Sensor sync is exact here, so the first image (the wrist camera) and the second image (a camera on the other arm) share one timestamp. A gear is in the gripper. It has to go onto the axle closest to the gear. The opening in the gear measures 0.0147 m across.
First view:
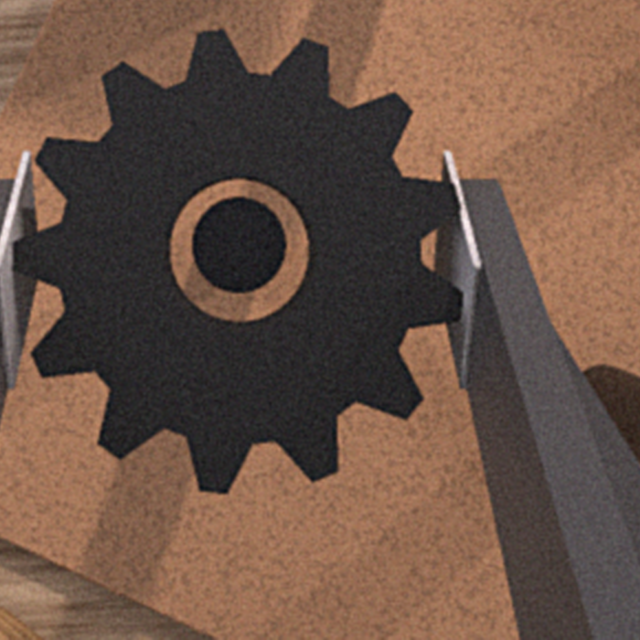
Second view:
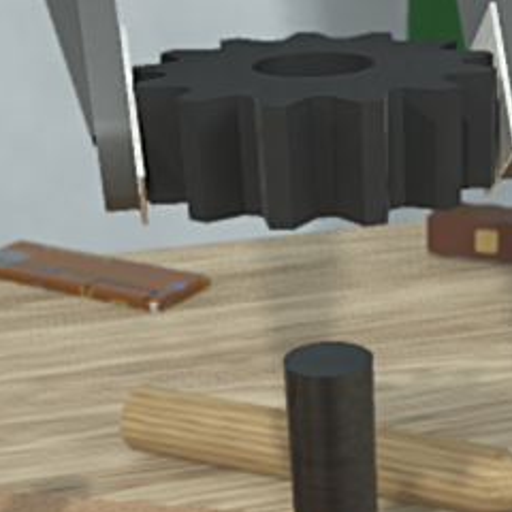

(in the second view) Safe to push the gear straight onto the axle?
Yes. It's lined up and straight, so push it straight on.
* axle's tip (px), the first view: [239, 244]
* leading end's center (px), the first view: [239, 249]
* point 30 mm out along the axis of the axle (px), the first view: [239, 251]
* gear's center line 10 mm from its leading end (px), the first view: [239, 252]
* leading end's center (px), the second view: [319, 176]
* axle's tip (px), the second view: [328, 358]
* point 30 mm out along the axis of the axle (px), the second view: [316, 128]
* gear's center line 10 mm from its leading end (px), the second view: [314, 93]
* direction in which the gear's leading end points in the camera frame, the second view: [0.02, 0.87, 0.49]
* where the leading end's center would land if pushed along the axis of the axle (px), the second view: [328, 358]
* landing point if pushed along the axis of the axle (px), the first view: [239, 244]
